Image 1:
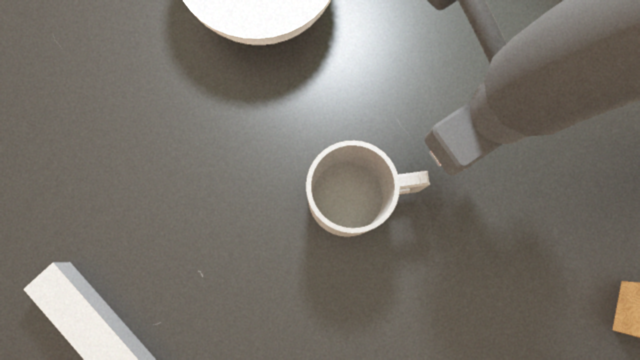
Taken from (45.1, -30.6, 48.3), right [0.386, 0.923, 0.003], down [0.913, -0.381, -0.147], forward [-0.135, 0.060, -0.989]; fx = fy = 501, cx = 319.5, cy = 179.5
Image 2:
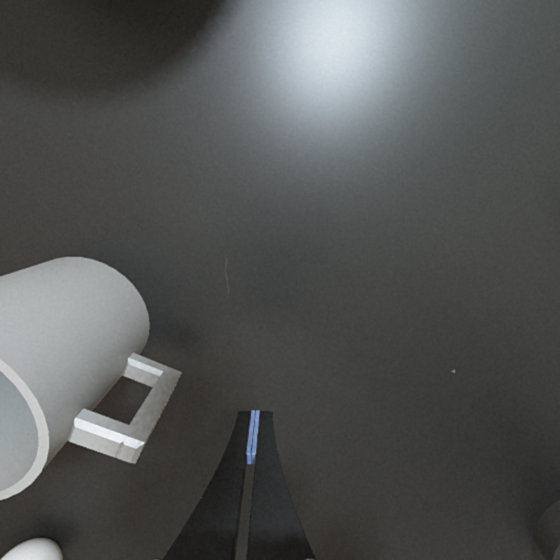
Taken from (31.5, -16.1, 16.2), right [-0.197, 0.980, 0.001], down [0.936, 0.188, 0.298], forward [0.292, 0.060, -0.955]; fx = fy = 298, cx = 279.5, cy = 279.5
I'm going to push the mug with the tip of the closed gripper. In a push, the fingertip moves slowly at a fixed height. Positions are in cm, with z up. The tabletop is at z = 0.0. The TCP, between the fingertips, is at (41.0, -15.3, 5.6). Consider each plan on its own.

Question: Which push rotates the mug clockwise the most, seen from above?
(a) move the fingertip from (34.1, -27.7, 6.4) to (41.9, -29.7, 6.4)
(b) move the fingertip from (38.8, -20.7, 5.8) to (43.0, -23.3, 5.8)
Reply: (b)

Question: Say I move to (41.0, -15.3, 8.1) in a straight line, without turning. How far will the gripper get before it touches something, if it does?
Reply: All the way
